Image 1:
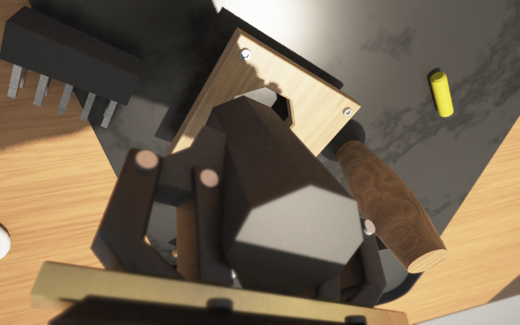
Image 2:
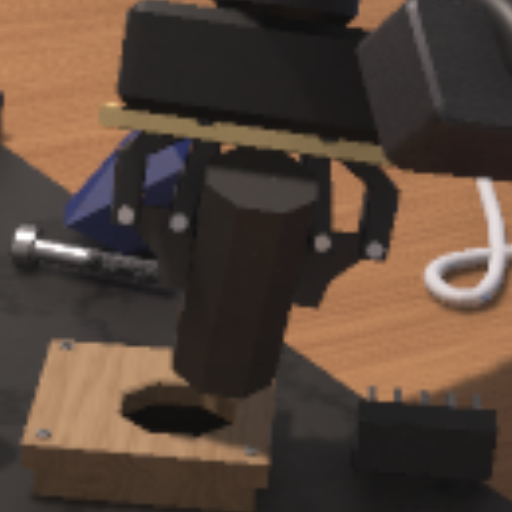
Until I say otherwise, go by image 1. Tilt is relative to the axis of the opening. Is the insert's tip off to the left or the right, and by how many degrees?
The left, 5°

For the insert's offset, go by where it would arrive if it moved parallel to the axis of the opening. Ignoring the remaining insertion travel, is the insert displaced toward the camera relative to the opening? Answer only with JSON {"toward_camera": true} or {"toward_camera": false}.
{"toward_camera": true}

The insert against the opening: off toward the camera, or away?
toward the camera

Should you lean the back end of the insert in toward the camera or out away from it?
away

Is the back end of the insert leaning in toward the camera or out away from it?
toward

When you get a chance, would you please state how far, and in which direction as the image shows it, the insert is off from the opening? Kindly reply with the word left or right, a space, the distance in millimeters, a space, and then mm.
left 9 mm
